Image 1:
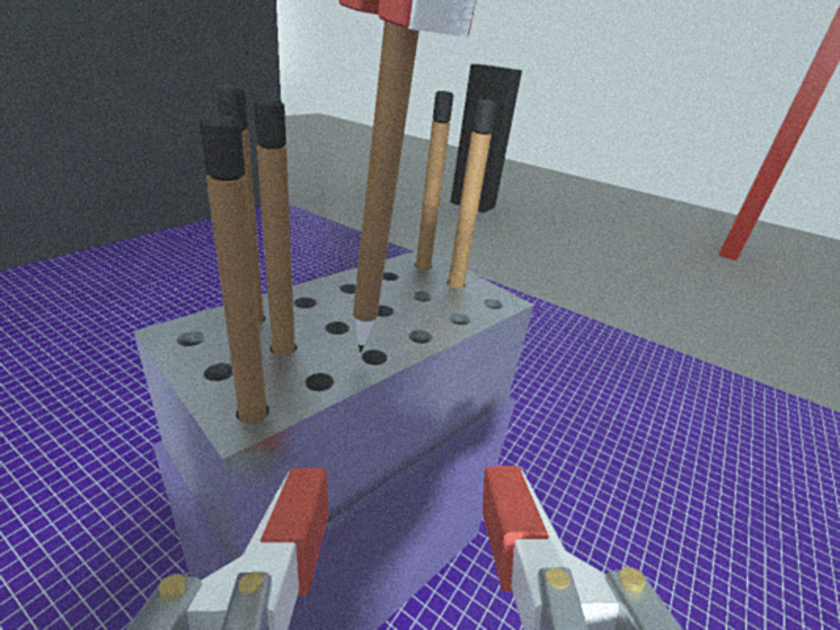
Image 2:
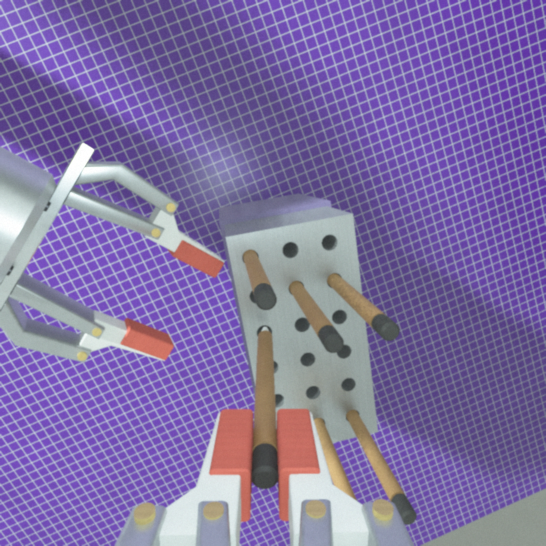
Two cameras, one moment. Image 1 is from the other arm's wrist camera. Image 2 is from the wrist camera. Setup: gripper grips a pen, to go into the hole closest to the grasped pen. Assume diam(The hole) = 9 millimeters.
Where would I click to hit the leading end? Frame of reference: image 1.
[360, 351]
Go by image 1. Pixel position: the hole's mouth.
[374, 357]
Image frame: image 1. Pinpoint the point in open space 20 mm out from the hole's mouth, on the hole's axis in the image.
[377, 308]
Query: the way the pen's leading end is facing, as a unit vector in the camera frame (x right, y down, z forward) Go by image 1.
[-0.17, 0.79, 0.59]
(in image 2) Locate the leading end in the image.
[265, 325]
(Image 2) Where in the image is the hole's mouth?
[264, 332]
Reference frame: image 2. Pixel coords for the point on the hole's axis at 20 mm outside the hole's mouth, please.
[268, 347]
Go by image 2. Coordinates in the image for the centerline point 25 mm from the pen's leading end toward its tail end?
[265, 344]
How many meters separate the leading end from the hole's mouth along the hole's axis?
0.0042 m
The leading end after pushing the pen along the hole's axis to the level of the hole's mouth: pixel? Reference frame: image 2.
[264, 323]
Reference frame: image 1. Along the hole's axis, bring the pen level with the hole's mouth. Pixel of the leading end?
[359, 361]
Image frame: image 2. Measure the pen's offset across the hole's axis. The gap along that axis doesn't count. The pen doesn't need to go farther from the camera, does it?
Yes, it does.
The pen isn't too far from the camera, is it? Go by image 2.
No, it isn't.
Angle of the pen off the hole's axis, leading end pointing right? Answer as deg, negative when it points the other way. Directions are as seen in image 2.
6.1
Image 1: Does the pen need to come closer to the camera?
No.
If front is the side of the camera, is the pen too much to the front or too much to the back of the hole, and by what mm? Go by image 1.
Too much to the front, 2.9 mm.
